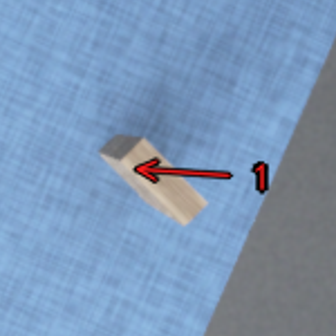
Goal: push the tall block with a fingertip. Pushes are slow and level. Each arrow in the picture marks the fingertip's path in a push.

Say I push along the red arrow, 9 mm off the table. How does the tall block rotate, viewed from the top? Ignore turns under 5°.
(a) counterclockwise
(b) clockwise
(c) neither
b
